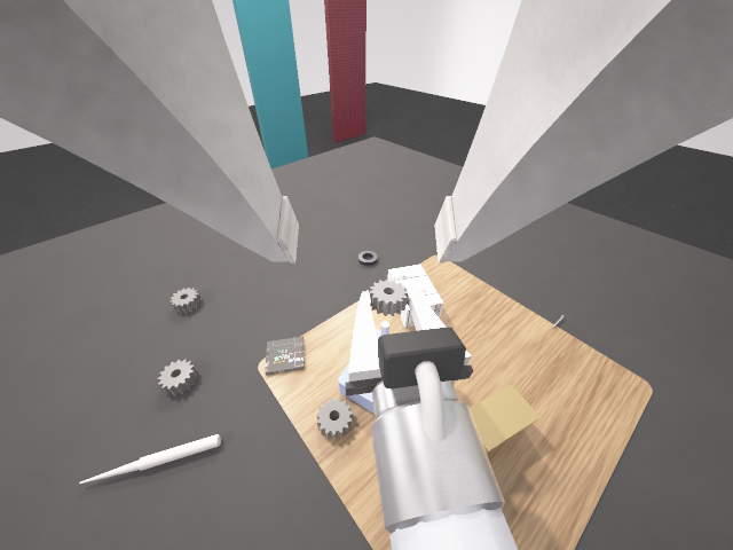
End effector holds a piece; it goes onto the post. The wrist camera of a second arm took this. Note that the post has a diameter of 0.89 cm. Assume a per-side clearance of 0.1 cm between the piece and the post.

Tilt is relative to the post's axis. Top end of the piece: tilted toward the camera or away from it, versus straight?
Away
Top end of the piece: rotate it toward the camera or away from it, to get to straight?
Toward
